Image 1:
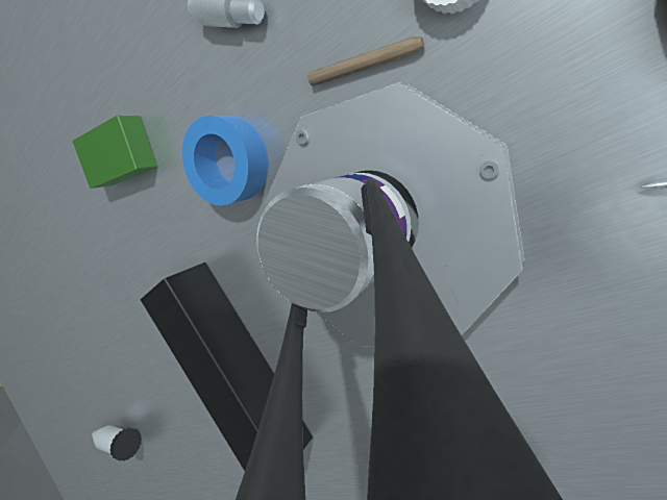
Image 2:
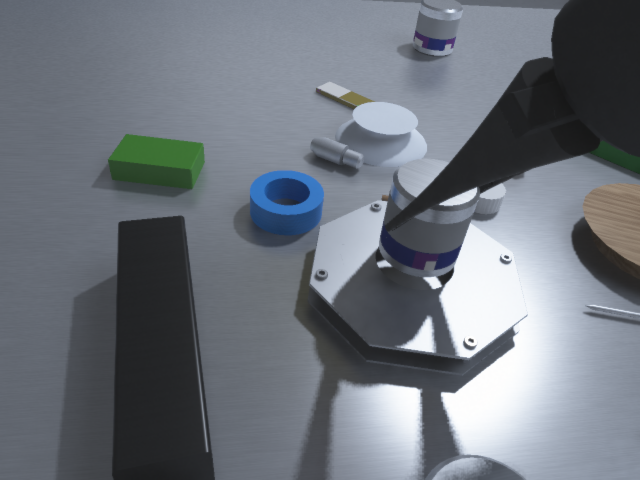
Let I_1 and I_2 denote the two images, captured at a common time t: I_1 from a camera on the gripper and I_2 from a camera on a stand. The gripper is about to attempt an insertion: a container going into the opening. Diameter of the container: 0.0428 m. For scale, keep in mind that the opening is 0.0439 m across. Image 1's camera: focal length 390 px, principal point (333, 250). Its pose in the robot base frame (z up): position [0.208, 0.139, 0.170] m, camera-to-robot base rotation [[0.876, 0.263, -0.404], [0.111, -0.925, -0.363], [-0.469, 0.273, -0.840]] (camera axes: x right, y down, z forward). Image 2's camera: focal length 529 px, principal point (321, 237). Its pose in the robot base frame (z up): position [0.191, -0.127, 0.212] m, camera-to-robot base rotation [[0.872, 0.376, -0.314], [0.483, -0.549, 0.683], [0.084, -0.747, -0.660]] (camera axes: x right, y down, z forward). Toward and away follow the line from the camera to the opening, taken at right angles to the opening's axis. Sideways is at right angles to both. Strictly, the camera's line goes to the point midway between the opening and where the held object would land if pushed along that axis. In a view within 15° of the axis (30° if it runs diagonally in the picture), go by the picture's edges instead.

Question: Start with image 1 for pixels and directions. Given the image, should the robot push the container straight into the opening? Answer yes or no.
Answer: Yes. It's lined up and straight, so slide it straight in.
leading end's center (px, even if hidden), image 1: (363, 222)
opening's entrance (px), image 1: (370, 220)
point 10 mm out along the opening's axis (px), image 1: (360, 225)
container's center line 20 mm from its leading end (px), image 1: (342, 234)
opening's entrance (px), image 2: (414, 260)
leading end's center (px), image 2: (417, 251)
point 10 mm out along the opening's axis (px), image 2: (418, 247)
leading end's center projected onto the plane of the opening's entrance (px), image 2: (414, 260)
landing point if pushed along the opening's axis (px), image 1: (369, 219)
